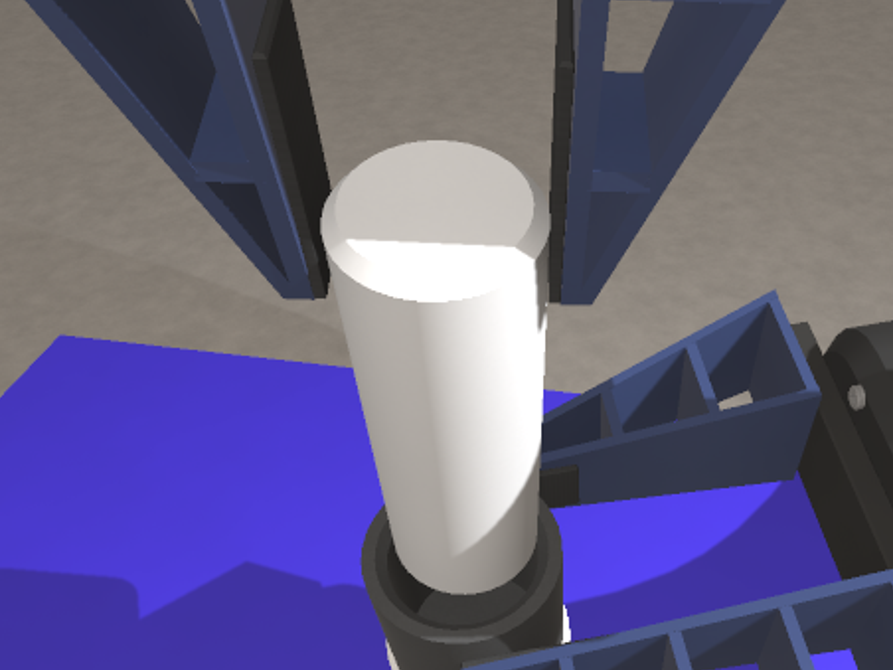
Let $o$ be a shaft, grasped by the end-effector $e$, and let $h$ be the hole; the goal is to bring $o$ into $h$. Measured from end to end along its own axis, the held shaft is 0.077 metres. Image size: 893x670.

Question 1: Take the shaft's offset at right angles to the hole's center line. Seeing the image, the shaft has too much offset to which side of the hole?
The right
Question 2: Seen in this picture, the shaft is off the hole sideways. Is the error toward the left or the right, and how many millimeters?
Toward the right, 1.4 mm
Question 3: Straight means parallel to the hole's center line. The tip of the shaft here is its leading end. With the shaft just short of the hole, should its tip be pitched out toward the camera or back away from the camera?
Out toward the camera
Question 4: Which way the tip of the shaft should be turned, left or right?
It should be turned to the right.
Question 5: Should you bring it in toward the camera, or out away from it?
In toward the camera
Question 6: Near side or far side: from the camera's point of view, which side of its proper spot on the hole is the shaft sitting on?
Far side
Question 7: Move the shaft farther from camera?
No
